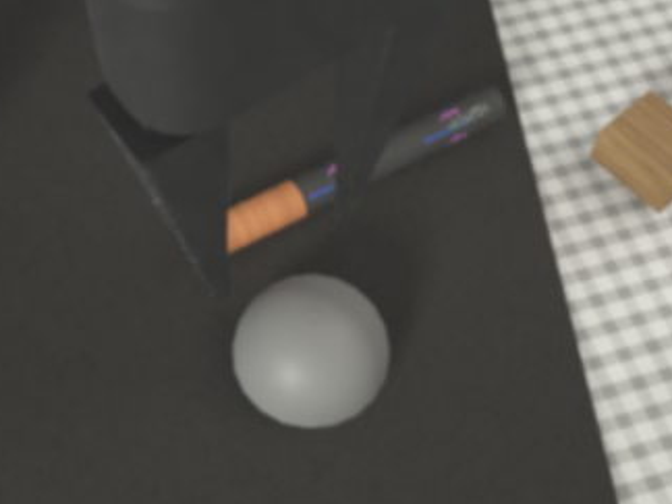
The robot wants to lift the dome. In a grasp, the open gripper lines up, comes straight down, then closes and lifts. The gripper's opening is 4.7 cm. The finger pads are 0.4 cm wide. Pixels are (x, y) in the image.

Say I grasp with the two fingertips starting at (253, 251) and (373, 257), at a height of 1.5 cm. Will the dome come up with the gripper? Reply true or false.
false
